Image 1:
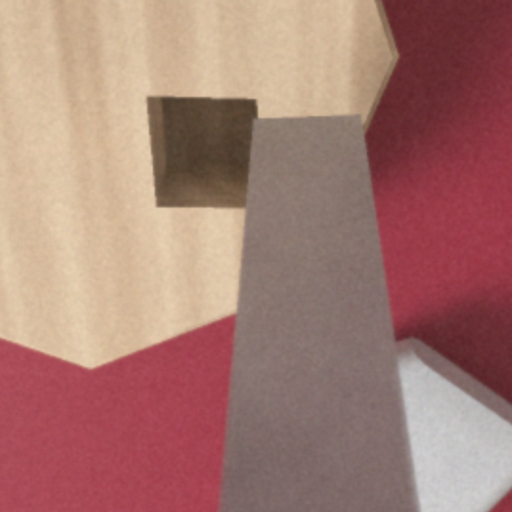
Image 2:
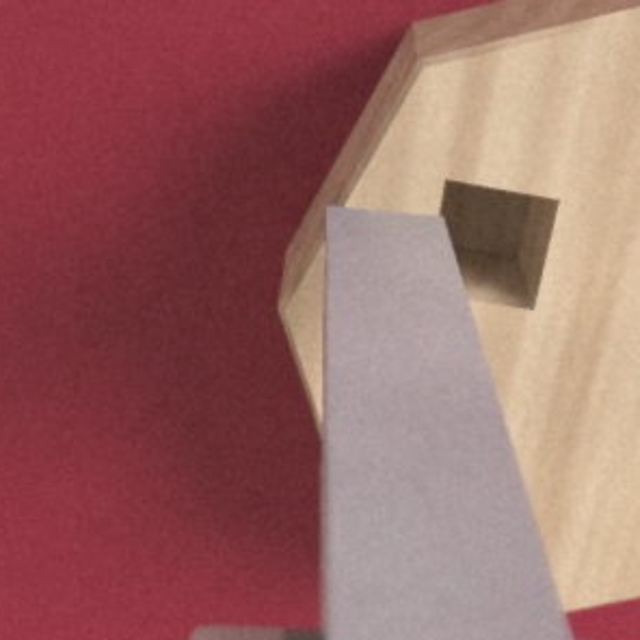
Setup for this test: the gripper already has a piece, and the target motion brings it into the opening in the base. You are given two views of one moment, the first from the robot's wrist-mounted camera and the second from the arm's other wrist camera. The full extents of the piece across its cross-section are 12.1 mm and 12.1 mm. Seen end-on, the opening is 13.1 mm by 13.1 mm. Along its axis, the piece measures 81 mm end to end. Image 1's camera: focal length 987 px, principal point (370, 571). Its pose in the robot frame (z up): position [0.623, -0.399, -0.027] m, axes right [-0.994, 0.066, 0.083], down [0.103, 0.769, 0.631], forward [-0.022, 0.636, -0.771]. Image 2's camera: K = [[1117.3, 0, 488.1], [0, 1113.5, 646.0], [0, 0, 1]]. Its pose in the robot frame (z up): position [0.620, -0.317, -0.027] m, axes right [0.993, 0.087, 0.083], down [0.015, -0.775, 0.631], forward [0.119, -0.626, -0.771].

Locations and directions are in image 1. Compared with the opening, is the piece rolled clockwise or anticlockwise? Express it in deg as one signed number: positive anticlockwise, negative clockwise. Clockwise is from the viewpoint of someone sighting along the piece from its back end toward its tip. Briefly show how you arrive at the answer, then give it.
Across its tip, its midline runs from (264, 170) to (357, 166)
Matched to the opening, that would run from (263, 167) to (357, 169)
So it's rolled about 4° anticlockwise
Answer: 4
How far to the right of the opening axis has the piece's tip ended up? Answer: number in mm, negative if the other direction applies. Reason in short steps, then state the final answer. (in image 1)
Tip at (310, 168), opening at (205, 154)
Gap along the axis ≈ 8.7 mm
Pushed straight in, it lands at (308, 146)
Its miss has a component of 102.8 px to the right
Scale that way ≈ 8.15 px/mm
Offset = 102.8 / 8.15 = 12.6 mm
Answer: 12.6
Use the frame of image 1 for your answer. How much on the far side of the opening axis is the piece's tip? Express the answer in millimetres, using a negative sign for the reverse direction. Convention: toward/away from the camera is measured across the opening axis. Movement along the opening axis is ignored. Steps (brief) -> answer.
Image 1: tip at (310, 168), opening at (205, 154)
Image 2: tip at (381, 267), opening at (491, 247)
Let g be the gap along the axis, d the offset away from image 1's camera, and s the offset to the right in image 1
s ≈ 12.6 mm
In image 1 it looks -1.2 mm out along the axis: 0.29 g + 0.94 d - 0.16 s = -1.2
In image 2 it looks -1.0 mm out along the axis: 0.35 g - 0.83 d - 0.44 s = -1.0
Solving: g = 8.7 mm, d = -1.8 mm
Answer: -1.8
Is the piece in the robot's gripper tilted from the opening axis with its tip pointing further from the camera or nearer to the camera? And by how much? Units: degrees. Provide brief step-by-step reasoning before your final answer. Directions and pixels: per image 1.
If it were straight, the piece would be seen about 17° from end-on
It's seen about 20° from end-on
Its back end leans 20 - 17 = 3° further from the camera, so its tip points nearer to the camera
Answer: nearer, 3 degrees
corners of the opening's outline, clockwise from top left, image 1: (145, 95), (257, 98), (260, 208), (156, 207)
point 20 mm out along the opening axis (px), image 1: (196, 210)
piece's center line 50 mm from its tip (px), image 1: (318, 403)
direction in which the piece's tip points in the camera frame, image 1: [-0.06, -0.68, 0.73]
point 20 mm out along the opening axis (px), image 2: (508, 317)
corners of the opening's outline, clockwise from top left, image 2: (445, 179), (559, 199), (534, 310), (426, 293)
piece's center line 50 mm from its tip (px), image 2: (409, 484)
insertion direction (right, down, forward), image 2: [-0.08, -0.63, 0.77]
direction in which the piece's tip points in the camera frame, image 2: [-0.12, -0.59, 0.80]
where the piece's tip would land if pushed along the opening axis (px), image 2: (380, 239)
